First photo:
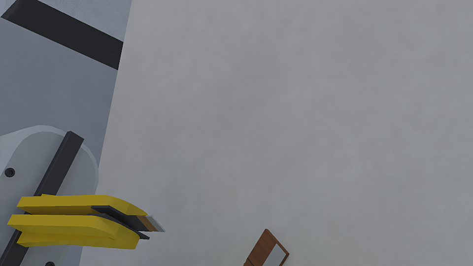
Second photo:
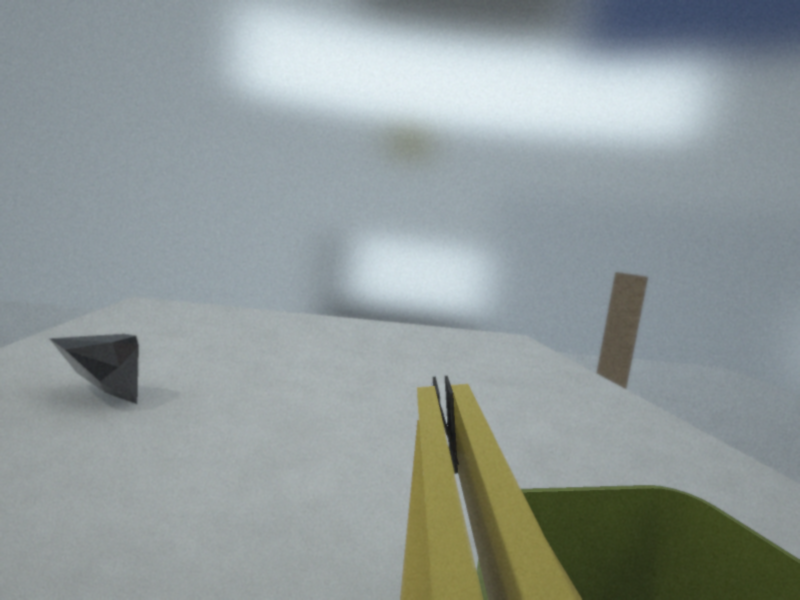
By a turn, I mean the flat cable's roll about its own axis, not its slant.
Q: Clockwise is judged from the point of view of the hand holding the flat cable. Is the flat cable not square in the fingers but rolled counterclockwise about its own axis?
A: Yes
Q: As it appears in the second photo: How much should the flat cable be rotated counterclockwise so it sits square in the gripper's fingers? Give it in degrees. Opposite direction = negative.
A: -17
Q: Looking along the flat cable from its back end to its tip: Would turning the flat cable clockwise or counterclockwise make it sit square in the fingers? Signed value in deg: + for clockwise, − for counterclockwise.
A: 17
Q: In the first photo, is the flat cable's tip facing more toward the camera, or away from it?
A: Toward
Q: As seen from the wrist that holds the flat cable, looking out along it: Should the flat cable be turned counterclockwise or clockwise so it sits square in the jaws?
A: Clockwise
